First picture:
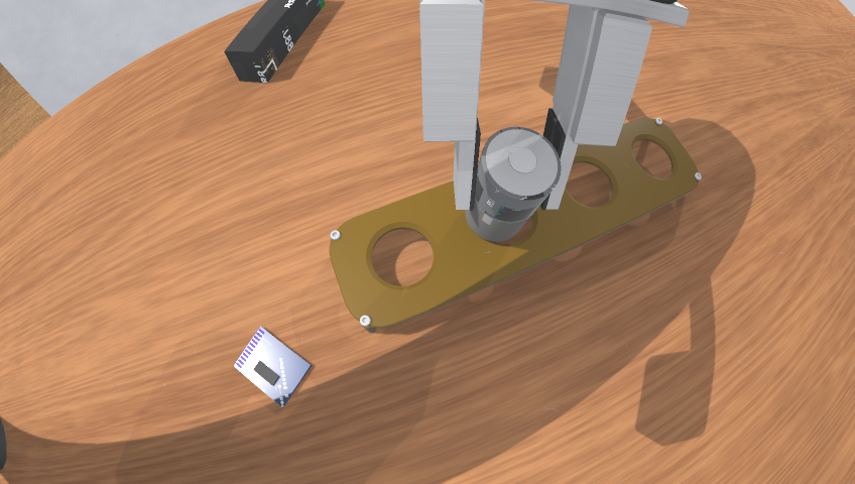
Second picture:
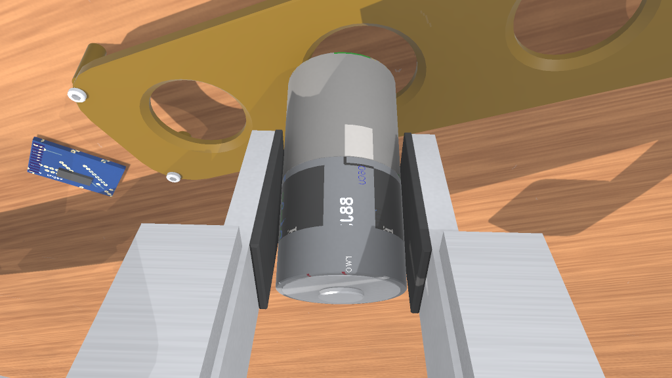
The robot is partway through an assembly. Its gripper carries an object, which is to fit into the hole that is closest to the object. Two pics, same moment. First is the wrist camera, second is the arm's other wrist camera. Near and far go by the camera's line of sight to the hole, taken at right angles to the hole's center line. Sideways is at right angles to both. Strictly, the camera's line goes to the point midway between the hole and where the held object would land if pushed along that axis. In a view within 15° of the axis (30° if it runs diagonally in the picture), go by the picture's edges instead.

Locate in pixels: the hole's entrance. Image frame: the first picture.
x=504, y=214
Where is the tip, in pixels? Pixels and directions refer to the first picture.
x=494, y=212
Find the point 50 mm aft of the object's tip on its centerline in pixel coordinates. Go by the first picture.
x=522, y=161
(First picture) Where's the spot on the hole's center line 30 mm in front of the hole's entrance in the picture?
x=518, y=179
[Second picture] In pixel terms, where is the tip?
x=341, y=87
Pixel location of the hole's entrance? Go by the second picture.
x=363, y=75
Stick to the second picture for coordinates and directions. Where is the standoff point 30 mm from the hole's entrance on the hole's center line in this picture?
x=363, y=175
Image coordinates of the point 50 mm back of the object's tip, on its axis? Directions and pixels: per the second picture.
x=341, y=291
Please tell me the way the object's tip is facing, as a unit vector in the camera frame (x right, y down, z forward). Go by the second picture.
[0.01, -0.90, 0.43]
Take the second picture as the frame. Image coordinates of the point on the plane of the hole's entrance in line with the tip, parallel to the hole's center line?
x=342, y=77
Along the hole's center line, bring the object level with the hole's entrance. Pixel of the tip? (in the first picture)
x=493, y=216
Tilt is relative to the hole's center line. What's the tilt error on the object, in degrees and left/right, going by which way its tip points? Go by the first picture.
4° left
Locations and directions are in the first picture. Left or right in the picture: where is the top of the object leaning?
Right
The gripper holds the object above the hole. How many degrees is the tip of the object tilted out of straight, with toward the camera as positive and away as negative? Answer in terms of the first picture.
-6°
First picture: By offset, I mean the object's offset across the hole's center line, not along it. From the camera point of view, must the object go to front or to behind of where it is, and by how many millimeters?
To behind, 2.8 mm
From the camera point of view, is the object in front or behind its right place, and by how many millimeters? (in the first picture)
In front, 2.8 mm
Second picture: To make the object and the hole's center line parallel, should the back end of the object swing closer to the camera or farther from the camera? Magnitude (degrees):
Closer, 7°
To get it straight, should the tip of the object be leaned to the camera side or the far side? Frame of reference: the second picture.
Lean it 7° to the far side.
